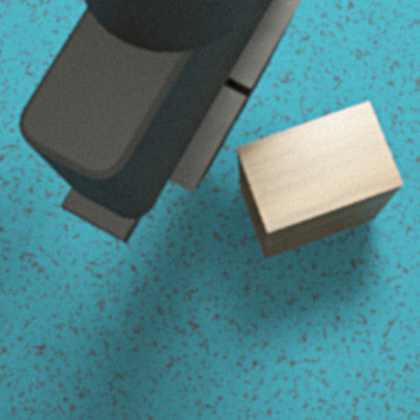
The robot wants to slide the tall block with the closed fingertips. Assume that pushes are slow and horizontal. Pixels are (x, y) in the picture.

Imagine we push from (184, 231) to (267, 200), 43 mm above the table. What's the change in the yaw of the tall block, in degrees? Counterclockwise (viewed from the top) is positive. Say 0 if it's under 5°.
0
